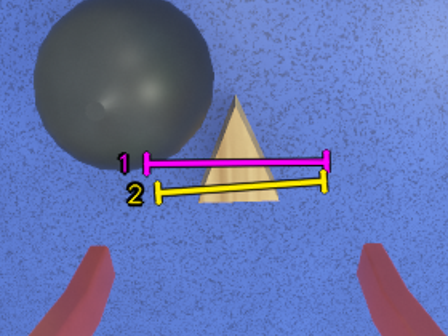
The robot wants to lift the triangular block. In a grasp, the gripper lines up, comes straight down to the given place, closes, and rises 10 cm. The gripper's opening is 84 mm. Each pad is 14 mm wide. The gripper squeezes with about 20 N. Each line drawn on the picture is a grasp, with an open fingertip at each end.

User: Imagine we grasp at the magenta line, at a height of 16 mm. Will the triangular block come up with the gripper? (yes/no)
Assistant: yes
